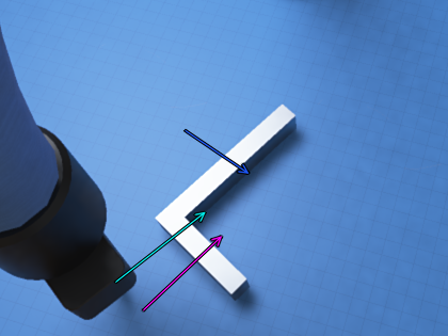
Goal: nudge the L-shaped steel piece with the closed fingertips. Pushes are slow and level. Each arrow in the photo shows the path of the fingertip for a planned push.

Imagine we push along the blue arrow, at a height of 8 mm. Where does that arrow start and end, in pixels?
From (185, 130) to (247, 172)

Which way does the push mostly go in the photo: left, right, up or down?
right

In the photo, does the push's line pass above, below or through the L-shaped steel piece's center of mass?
Above it

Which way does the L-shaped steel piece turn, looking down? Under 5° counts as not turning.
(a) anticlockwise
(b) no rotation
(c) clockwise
c
